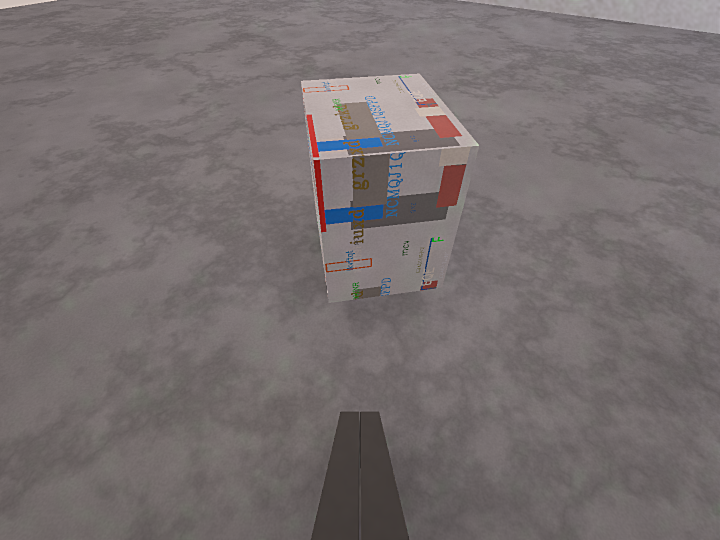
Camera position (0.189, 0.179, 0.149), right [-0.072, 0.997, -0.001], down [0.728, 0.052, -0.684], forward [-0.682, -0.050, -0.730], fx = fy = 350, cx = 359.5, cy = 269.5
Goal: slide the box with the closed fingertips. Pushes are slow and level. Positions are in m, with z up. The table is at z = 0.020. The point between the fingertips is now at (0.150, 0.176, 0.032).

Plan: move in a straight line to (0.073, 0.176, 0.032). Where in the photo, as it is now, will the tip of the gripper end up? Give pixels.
(371, 261)

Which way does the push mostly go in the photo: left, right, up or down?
up

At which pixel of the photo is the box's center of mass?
(374, 188)

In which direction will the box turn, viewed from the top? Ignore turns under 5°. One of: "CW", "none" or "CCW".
none
